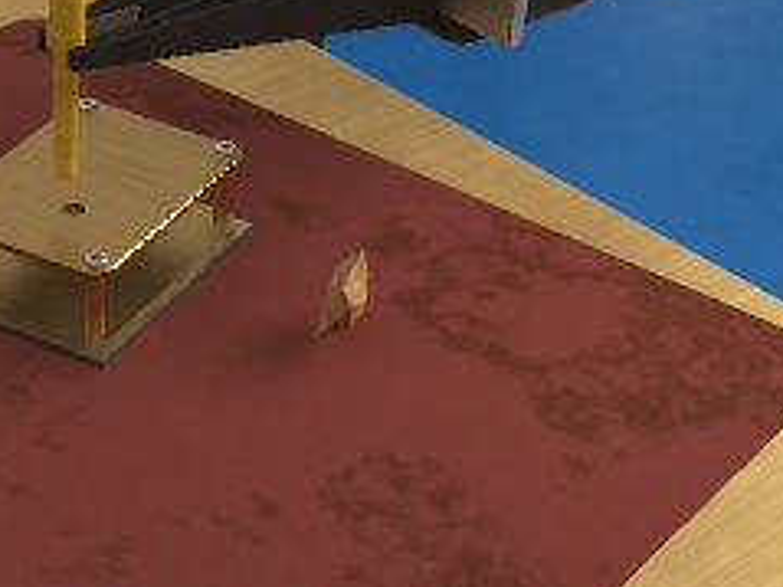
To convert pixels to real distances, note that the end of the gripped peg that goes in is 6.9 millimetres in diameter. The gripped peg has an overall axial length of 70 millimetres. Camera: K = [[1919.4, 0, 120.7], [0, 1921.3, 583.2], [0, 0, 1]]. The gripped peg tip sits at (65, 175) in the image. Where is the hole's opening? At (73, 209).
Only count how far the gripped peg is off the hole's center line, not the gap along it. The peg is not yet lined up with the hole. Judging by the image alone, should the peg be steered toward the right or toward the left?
Toward the right
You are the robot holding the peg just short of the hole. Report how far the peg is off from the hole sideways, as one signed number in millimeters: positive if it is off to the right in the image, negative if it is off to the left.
-2.5 mm
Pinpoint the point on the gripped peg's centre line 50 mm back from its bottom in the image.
(66, 15)
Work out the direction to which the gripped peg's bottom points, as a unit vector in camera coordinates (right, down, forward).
[-0.03, 0.74, 0.67]
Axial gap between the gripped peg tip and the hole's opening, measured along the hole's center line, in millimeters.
10.8 mm
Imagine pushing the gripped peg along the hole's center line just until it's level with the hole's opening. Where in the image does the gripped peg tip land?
(64, 208)
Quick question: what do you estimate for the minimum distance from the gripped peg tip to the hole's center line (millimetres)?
2.6 mm
